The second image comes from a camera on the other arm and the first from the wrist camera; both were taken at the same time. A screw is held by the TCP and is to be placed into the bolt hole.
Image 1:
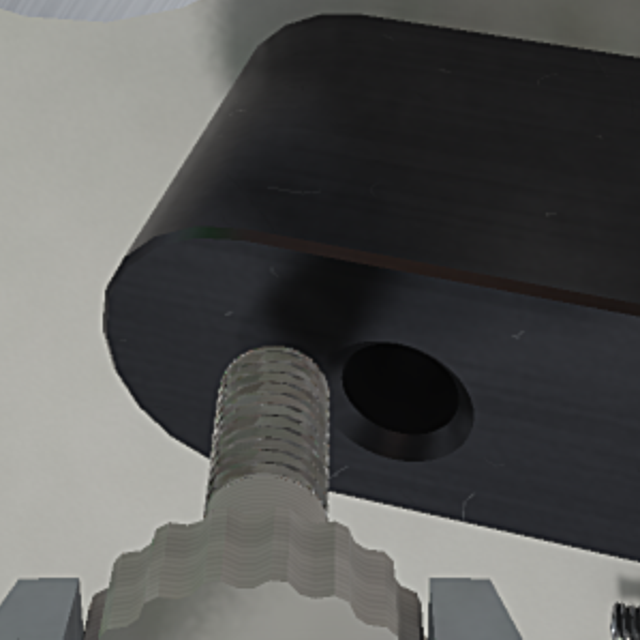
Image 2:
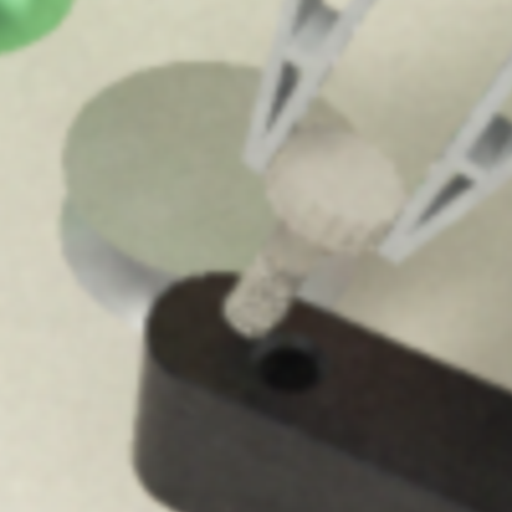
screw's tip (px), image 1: (274, 391)
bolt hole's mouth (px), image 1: (395, 402)
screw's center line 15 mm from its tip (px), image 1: (265, 526)
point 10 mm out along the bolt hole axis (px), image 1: (357, 505)
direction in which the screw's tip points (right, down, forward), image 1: [0.00, -0.40, 0.92]
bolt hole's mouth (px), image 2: (290, 362)
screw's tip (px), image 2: (248, 317)
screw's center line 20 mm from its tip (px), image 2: (308, 227)
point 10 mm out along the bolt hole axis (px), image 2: (298, 317)
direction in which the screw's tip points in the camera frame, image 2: [-0.34, 0.70, 0.63]
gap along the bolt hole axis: 3.3 mm
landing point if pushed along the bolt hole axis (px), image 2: (246, 331)
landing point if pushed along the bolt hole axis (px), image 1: (288, 360)
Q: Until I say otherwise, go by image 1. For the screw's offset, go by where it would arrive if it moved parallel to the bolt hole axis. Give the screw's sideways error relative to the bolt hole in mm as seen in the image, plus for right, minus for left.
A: -8.3 mm
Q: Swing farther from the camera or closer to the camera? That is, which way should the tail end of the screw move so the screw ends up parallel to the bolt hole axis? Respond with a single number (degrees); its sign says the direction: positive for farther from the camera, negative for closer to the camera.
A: 15
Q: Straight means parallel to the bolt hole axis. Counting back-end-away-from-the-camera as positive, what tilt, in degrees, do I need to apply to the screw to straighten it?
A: 15 degrees
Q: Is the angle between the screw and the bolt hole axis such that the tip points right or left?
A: left
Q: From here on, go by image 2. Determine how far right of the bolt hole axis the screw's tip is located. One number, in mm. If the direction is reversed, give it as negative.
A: -7.0
